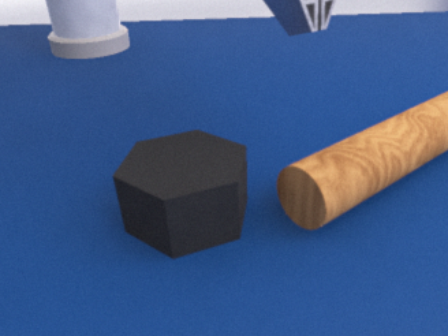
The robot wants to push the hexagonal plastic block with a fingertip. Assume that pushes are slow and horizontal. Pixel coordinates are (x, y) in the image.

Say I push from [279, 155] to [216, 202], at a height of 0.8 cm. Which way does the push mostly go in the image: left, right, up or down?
left

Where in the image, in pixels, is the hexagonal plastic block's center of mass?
[186, 188]

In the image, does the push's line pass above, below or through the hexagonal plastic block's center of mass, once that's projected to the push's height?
Below it

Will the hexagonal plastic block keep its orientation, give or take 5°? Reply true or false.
false
